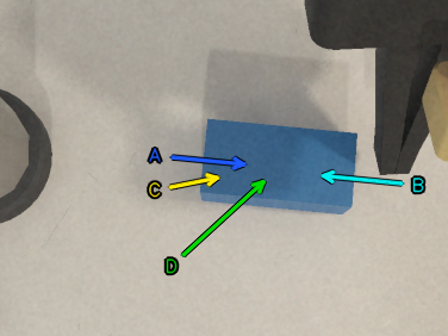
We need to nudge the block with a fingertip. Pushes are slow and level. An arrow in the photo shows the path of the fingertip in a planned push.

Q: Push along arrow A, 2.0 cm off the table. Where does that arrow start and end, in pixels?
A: From [172, 157] to [243, 164]

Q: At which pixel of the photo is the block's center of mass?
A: [277, 168]

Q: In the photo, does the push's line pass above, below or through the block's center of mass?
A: Through it

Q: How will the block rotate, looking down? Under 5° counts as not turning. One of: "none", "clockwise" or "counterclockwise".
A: none
